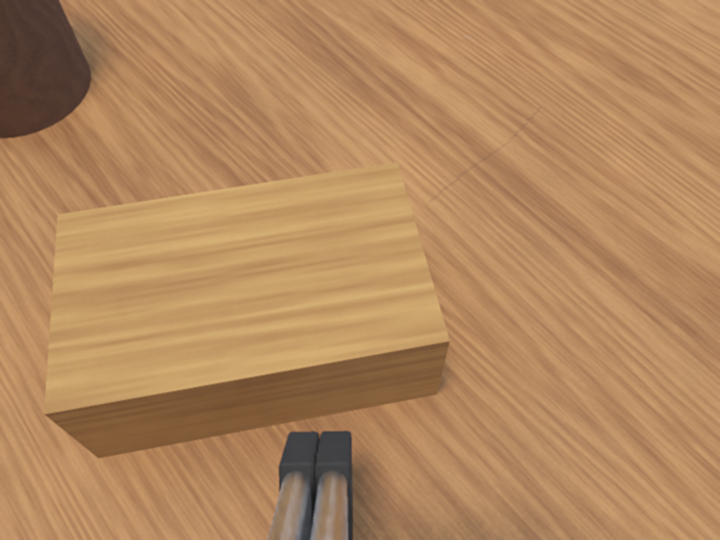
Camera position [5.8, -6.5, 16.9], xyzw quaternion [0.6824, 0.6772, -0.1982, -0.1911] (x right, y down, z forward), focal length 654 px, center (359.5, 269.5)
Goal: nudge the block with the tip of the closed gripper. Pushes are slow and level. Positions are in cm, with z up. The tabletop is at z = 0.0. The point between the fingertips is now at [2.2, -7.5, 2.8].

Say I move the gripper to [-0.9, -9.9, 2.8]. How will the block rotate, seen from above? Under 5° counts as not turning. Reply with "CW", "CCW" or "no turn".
CW

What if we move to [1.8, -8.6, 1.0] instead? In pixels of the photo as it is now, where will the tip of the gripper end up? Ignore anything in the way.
[280, 481]

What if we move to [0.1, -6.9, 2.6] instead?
[350, 389]

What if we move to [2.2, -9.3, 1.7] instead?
[241, 491]

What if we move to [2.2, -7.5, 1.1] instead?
[324, 496]

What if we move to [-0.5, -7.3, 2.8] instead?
[332, 362]
